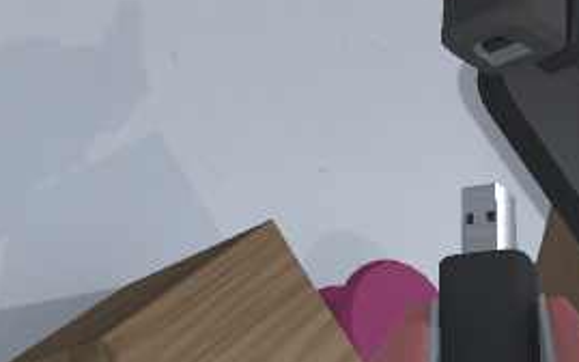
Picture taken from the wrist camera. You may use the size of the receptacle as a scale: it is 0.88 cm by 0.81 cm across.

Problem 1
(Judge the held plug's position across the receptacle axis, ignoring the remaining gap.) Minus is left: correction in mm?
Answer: 1.6 mm

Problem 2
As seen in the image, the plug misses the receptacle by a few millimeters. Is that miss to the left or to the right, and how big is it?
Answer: To the left, 1.6 mm

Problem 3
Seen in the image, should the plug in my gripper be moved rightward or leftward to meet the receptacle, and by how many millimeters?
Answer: Rightward, 1.6 mm

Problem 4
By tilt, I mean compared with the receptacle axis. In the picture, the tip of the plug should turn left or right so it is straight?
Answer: right

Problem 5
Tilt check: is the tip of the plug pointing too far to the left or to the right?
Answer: left

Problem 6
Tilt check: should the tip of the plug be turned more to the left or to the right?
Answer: right

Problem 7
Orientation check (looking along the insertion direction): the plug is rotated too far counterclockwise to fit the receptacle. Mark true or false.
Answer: False

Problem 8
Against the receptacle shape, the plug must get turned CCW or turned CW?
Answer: CCW

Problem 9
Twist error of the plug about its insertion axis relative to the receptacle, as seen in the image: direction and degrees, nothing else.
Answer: clockwise 25°
